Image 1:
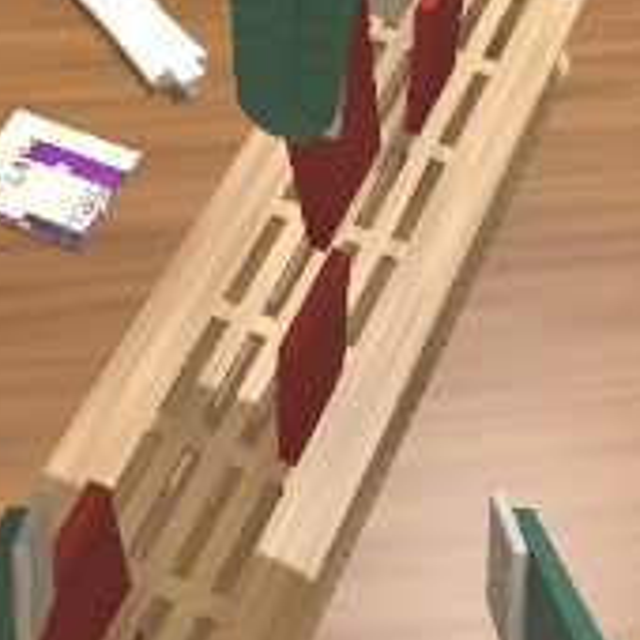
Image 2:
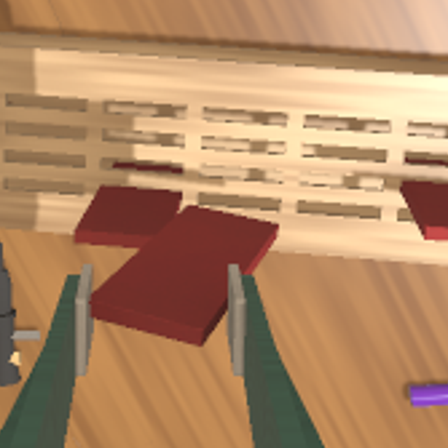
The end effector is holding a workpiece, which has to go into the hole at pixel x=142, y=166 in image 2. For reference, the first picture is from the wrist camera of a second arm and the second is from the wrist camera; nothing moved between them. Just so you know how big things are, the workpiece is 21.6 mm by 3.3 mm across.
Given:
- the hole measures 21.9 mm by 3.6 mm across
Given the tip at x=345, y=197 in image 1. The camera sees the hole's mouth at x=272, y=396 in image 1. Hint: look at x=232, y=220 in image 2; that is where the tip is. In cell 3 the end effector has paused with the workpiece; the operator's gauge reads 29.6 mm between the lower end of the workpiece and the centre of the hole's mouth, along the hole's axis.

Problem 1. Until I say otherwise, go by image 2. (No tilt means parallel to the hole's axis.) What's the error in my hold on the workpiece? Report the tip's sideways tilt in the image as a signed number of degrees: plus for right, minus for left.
13°

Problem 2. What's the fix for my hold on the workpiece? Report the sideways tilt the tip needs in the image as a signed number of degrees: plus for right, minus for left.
-13°

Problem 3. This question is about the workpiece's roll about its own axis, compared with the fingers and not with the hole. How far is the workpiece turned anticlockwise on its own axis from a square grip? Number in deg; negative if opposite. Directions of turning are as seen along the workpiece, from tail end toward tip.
-6

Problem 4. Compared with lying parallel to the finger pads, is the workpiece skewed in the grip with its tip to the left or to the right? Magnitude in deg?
Right, 19°

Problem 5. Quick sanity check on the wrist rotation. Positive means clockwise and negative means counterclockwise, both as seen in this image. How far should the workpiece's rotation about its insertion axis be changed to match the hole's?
-3°

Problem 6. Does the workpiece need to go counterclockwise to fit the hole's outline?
Yes

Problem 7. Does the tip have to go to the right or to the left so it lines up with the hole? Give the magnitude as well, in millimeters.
Left, 25.0 mm
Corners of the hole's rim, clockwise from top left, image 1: x=288, y=345, x=306, y=352, x=255, y=450, x=236, y=443
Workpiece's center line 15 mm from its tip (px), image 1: x=339, y=156
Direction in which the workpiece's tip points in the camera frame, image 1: [0.09, 0.42, 0.90]
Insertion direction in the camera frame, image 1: [0.00, 0.60, 0.80]
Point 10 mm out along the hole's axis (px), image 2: x=137, y=177
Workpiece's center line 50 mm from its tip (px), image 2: x=159, y=303
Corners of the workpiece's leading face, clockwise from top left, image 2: x=189, y=203, x=279, y=223, x=277, y=236, x=187, y=216
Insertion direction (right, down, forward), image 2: [0.09, -0.20, 0.98]
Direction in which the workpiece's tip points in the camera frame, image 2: [0.32, -0.17, 0.93]
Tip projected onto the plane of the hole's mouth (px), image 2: x=236, y=182
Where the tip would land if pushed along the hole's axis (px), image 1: x=340, y=294

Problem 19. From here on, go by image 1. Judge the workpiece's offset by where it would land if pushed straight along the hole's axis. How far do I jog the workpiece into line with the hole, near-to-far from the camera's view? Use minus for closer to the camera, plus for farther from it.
-22.0 mm

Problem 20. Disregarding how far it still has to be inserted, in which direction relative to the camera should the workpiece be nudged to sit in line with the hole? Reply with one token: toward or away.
toward
